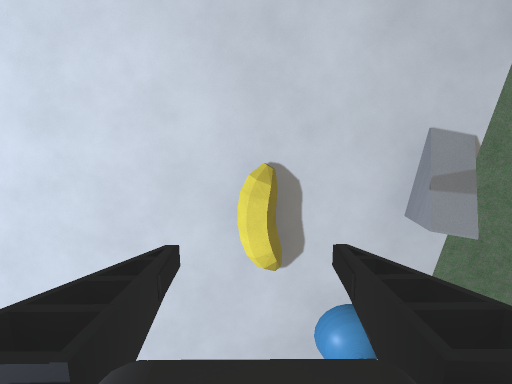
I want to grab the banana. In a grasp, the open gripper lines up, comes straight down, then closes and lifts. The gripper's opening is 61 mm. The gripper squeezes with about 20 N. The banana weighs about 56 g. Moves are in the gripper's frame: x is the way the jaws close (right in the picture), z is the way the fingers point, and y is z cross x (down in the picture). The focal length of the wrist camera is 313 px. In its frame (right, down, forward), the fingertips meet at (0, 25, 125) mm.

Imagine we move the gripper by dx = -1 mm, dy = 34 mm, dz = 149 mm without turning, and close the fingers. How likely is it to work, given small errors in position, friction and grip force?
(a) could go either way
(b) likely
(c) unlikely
a

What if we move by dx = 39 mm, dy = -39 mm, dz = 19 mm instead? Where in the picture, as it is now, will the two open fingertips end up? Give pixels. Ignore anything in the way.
(275, 153) and (416, 152)

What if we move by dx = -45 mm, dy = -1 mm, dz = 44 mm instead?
(114, 220) and (228, 219)

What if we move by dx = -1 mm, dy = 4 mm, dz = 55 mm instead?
(201, 223) and (307, 222)

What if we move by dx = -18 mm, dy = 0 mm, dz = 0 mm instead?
(135, 255) and (288, 255)
